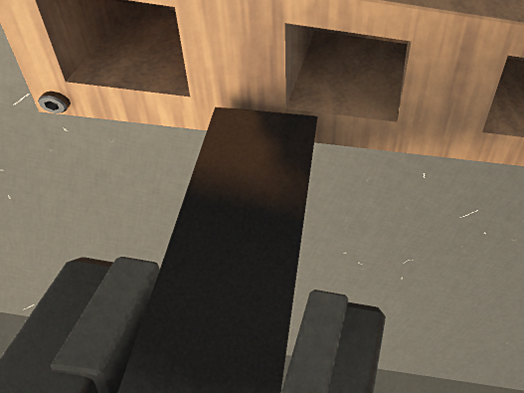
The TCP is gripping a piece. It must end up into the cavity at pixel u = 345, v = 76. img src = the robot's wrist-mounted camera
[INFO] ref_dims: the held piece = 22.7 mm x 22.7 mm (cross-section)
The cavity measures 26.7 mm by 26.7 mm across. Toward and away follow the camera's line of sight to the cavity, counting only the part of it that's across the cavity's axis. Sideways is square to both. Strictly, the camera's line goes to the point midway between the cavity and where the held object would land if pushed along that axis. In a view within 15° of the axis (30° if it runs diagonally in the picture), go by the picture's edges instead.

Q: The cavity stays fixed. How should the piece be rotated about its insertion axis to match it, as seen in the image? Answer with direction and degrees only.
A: counterclockwise 6 degrees
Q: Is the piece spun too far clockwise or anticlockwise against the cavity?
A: clockwise
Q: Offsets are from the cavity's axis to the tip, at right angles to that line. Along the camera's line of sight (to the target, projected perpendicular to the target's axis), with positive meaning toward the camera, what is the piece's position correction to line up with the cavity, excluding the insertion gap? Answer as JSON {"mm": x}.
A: {"mm": 27.0}
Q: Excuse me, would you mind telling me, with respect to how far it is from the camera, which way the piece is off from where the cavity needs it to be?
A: Too far from the camera
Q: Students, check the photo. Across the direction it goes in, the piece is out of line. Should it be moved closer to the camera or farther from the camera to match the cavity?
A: Closer
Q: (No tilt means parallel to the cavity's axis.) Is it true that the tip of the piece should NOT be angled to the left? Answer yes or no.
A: yes
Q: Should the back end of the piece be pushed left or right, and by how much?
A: Left, 7°
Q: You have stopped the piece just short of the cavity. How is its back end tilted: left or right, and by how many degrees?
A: Right, 7°
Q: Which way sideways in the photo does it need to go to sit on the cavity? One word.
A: right
